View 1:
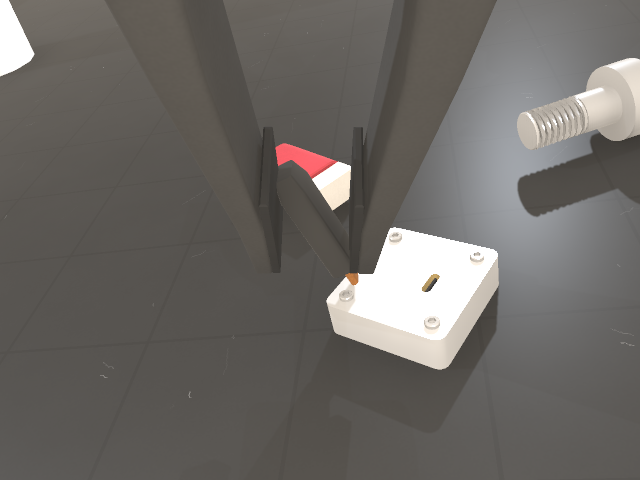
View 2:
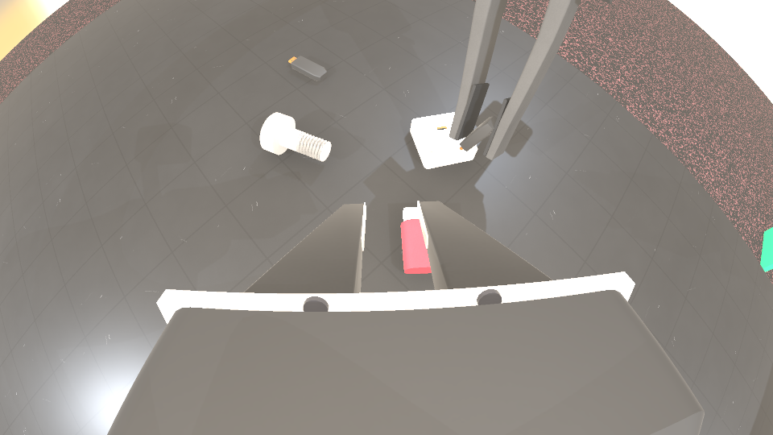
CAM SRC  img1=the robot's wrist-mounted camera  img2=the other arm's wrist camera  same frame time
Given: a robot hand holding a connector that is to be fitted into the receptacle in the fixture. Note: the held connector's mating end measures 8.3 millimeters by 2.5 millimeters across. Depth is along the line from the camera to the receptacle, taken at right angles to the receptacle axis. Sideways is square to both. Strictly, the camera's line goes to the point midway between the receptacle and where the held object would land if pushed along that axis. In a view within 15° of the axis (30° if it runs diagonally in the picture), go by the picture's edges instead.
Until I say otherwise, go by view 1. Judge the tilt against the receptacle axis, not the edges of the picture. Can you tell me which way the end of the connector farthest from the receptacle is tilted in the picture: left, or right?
Left
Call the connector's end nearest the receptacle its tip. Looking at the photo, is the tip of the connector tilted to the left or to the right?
To the right.
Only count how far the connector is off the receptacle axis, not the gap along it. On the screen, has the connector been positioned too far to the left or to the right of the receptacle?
It has been positioned too far to the left.
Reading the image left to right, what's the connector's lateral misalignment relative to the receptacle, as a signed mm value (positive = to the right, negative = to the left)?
-23 mm
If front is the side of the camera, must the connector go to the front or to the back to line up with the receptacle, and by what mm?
To the front, 6 mm.
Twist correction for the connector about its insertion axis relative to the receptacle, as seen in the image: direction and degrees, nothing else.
clockwise 34°
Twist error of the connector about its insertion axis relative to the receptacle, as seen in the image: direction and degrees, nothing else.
counterclockwise 34°
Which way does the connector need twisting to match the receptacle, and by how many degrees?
Clockwise, 34°
